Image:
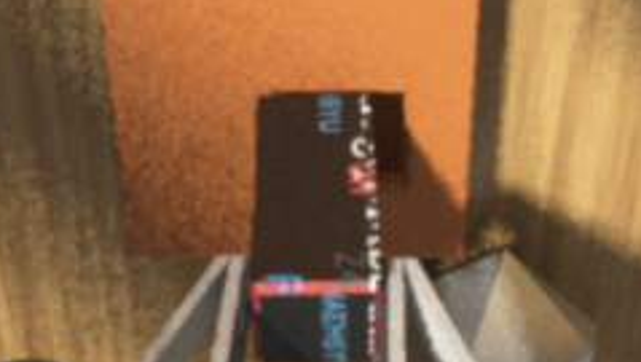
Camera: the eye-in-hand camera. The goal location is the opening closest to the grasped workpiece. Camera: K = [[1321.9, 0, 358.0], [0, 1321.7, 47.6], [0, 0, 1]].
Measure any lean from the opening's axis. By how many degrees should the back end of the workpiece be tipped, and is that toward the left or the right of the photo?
1.8°, toward the left.

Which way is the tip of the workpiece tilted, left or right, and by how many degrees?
Left, 1.8 degrees

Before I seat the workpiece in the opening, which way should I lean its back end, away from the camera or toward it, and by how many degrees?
Toward the camera, by 6.2 degrees.

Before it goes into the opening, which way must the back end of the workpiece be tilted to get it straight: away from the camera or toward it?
The back end must be tilted 6.2° toward the camera.

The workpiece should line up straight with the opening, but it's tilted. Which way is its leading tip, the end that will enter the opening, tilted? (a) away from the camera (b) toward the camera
b

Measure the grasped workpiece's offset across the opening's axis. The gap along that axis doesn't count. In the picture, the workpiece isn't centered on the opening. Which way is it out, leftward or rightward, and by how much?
Leftward, 4.7 mm

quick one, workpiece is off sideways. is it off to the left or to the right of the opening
to the left

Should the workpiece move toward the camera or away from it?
away

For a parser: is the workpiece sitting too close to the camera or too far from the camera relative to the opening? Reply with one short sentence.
It is too close to the camera.
